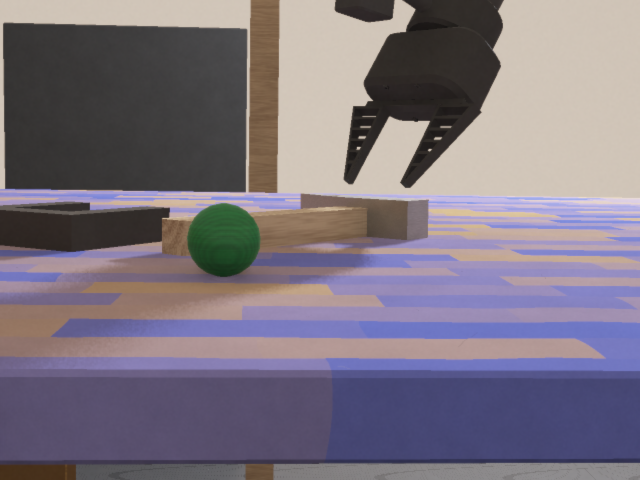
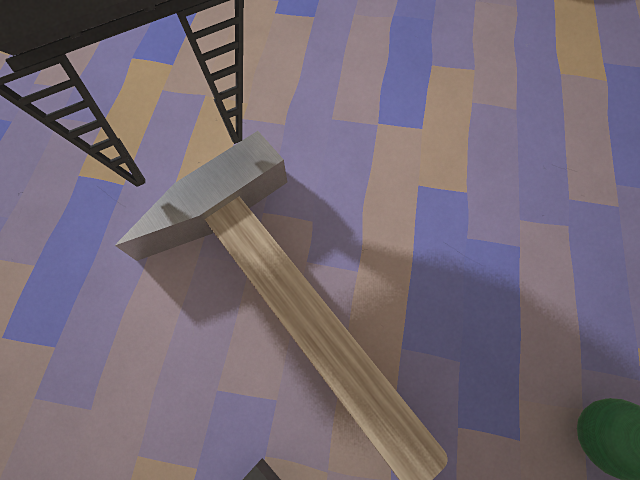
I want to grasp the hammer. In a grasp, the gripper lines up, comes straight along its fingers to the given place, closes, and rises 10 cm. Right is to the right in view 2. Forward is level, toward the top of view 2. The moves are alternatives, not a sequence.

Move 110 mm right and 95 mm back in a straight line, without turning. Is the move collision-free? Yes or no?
Yes

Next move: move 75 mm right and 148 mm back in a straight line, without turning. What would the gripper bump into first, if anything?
Nothing

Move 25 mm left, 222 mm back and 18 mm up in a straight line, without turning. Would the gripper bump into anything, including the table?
No.
